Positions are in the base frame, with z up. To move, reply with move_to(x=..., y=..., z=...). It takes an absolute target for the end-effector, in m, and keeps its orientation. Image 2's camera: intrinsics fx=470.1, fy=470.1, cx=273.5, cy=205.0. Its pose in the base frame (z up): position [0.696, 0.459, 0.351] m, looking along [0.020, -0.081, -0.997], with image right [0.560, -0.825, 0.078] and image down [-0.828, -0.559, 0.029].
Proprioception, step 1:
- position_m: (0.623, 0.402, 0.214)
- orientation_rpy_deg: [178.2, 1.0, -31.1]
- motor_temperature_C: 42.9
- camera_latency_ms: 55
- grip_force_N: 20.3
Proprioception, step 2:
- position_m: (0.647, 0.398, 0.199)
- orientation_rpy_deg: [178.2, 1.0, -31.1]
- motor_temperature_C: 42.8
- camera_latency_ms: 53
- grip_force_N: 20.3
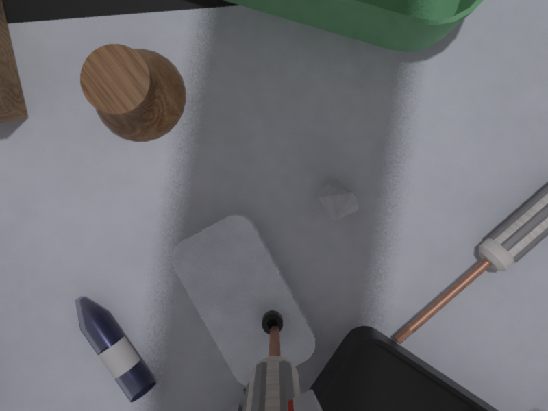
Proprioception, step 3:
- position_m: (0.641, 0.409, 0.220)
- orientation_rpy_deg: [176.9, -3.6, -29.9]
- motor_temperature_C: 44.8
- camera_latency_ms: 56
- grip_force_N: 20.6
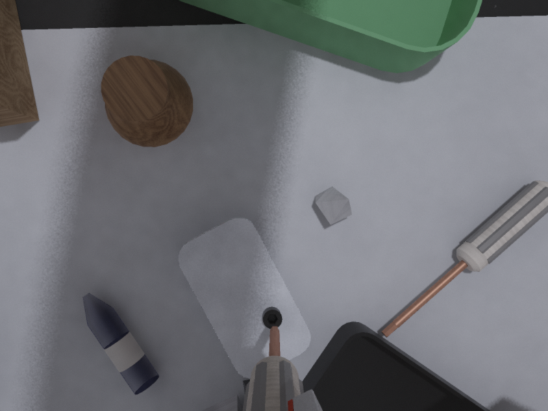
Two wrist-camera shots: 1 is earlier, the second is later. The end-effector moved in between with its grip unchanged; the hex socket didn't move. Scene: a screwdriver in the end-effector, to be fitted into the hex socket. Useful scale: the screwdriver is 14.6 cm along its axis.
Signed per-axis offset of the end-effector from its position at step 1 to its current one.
(0.018, 0.007, 0.006)

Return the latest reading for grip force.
20.6 N

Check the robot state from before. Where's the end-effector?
(0.641, 0.409, 0.220)
